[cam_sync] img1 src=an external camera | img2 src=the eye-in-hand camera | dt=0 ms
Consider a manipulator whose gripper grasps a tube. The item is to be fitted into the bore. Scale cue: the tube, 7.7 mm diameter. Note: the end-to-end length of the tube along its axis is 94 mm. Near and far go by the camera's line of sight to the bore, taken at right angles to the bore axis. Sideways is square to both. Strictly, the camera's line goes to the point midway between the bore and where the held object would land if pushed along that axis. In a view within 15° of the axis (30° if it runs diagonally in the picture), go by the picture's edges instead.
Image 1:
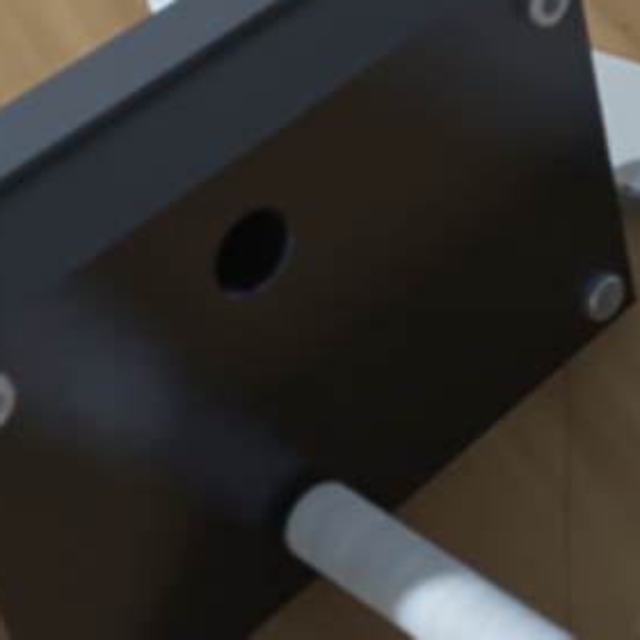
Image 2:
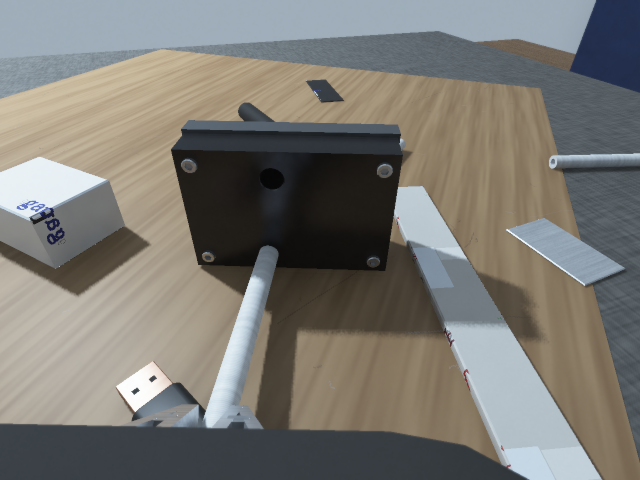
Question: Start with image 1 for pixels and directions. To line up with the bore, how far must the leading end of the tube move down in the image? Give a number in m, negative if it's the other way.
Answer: -0.018
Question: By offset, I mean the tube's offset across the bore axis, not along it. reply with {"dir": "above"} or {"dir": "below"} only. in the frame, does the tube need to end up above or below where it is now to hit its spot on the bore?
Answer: {"dir": "above"}
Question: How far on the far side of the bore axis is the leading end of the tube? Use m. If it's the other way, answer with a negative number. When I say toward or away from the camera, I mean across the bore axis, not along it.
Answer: 0.027
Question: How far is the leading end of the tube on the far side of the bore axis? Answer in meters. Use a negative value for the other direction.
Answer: 0.027
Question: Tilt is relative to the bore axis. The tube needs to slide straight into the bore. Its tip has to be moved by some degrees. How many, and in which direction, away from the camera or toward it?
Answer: 4 degrees, toward the camera.
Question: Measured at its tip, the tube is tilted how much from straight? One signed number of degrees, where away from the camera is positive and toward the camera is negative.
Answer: +4°
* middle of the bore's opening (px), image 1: [254, 252]
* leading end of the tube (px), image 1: [319, 519]
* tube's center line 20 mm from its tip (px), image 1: [451, 609]
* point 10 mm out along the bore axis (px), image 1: [325, 294]
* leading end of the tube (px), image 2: [268, 253]
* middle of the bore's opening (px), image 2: [271, 179]
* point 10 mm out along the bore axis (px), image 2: [267, 194]
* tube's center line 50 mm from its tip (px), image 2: [238, 357]
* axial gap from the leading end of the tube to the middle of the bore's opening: 0.002 m
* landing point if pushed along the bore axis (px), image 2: [269, 250]
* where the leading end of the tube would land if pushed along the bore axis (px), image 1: [306, 511]
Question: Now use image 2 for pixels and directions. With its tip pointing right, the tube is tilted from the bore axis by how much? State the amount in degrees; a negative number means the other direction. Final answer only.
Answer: 3
